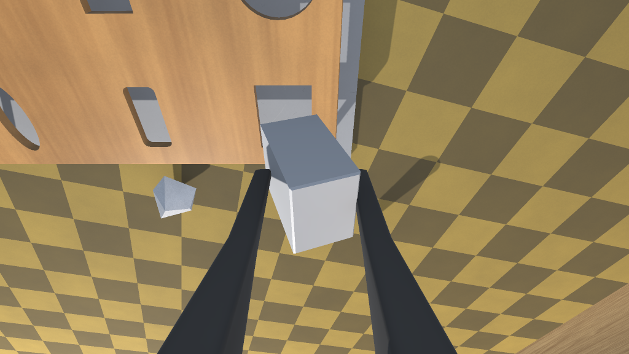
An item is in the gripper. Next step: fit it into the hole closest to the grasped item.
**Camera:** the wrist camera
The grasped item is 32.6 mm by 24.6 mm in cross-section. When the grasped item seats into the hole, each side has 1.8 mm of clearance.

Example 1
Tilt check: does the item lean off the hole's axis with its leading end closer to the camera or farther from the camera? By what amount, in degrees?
farther, 4°
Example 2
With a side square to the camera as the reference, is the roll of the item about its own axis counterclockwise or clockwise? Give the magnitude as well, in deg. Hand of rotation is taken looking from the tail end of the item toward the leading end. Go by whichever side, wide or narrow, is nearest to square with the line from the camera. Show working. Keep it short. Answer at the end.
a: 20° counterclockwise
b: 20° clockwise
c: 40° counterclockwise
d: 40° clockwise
Across its leading end, its midline runs from [265, 155] to [314, 145]
Square to the camera, that would run from [267, 162] to [313, 138]
So it's rolled about 20° clockwise
So: b
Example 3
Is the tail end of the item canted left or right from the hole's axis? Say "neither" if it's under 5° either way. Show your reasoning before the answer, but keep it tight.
Leading end at [290, 150]
30 mm back along its center line: [313, 192]
If it were straight, that would be at [285, 196]
The difference has a component of 26.5 px right
At about 2.64 px/mm, that's 26.5 / 2.64 = 10.0 mm
Its tail end leans asin(10.0 / 30) = 19° that way, so its leading end points left
So: right
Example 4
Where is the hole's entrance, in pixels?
[284, 118]
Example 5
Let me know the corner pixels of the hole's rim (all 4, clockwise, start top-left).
[253, 85], [311, 85], [312, 147], [261, 147]
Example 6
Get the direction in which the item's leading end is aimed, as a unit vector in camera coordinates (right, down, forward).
[-0.33, -0.59, 0.73]
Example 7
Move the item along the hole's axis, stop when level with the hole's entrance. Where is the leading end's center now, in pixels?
[293, 118]
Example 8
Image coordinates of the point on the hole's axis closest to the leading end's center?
[280, 150]
